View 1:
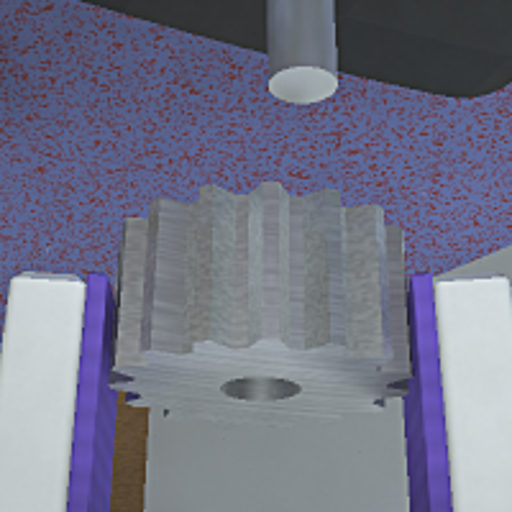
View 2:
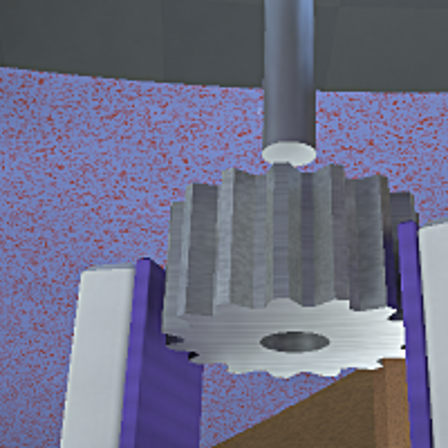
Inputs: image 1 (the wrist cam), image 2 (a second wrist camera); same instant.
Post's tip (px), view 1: (303,85)
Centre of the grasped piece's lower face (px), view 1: (261,246)
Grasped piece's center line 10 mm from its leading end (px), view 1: (260,337)
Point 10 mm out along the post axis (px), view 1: (305,171)
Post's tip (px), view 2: (289,154)
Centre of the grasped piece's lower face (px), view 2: (294,217)
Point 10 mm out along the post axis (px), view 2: (288,223)
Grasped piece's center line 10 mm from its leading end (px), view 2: (294,297)
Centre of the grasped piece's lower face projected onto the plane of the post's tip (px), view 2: (294,116)
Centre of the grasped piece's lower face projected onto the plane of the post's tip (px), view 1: (261,130)

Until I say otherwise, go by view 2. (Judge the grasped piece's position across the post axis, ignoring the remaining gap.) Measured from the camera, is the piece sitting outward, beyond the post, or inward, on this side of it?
Inward

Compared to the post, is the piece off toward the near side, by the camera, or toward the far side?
Toward the near side, 9.6 mm.
